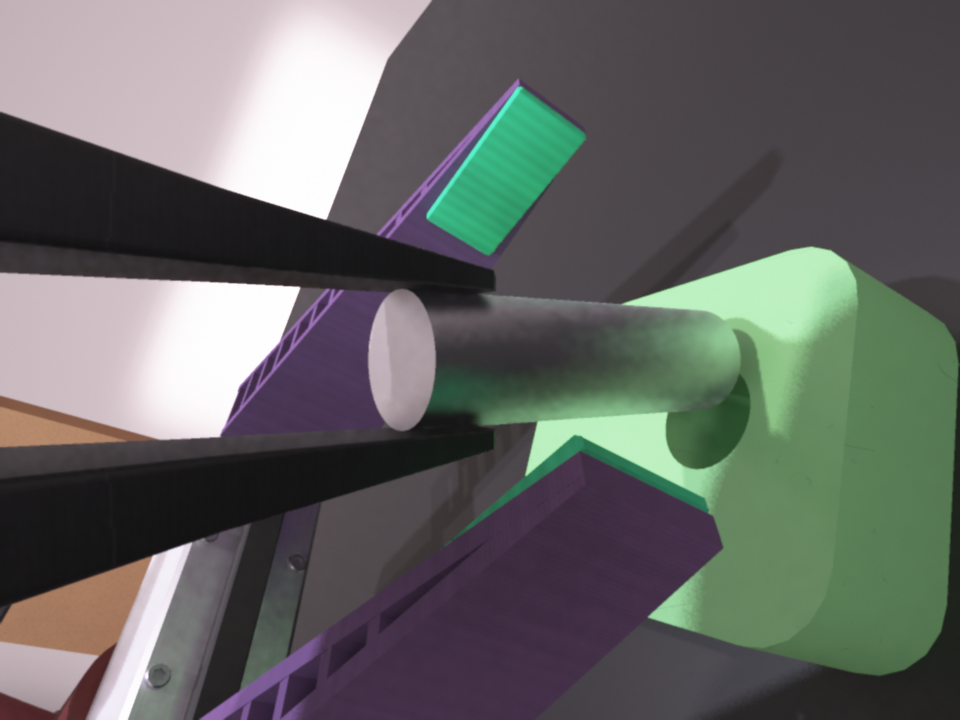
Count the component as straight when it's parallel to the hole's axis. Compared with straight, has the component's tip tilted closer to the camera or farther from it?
Farther from the camera.
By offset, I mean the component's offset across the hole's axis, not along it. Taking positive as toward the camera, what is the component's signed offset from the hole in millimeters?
-2.3 mm
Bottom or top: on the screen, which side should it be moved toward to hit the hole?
bottom
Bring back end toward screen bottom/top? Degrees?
Toward screen top, 16°
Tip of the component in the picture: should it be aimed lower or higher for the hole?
lower
